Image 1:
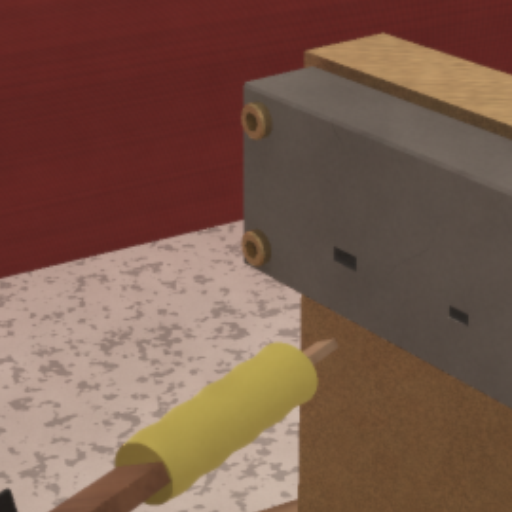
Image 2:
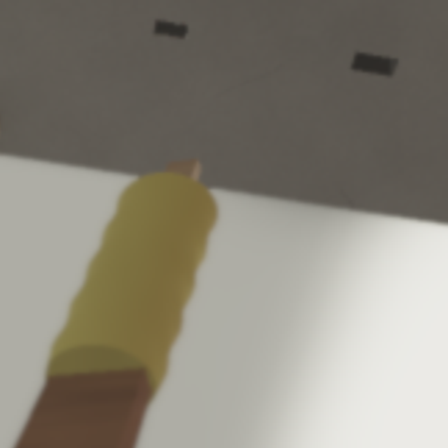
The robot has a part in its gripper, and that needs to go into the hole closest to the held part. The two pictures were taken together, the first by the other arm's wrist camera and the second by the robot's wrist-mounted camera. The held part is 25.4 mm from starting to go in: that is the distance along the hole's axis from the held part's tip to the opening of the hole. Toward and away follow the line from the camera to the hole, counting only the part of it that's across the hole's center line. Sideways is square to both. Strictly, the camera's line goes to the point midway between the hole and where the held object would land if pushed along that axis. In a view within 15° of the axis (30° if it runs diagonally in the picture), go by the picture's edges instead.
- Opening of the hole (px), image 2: (170,29)
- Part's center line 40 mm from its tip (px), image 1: (138,477)

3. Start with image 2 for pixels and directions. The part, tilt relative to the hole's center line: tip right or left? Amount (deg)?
Right, 11°
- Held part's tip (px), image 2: (184,165)
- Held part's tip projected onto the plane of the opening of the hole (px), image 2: (185,50)
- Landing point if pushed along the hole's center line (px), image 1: (448,295)

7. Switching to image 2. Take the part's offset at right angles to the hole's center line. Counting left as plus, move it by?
1.9 mm

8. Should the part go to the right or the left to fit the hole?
It should go to the left.
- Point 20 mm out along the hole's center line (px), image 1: (365,355)

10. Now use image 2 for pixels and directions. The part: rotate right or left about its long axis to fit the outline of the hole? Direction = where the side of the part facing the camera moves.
Right

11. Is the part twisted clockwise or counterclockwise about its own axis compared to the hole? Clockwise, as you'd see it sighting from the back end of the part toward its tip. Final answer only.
Counterclockwise
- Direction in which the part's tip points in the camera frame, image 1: [0.58, -0.30, 0.75]
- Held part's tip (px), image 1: (328,344)
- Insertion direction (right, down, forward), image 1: [0.74, -0.20, 0.64]

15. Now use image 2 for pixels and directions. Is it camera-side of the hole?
No.

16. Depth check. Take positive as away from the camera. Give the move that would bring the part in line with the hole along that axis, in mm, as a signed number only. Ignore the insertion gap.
-3.1
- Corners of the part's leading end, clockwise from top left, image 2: (168,162), (198,158), (201,169), (171,173)
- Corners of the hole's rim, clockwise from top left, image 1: (449,305), (468,315), (467,326), (448,316)
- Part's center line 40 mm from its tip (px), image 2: (97,389)

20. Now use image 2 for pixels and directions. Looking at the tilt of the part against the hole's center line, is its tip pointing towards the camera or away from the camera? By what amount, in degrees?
Away, 5°
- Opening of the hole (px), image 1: (458,316)
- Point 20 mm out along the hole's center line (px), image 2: (168,116)
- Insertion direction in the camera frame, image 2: [0.02, -0.68, 0.73]

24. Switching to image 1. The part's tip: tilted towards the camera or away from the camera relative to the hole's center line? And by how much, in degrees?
Away, 8°

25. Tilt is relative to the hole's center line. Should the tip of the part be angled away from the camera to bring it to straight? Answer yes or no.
no
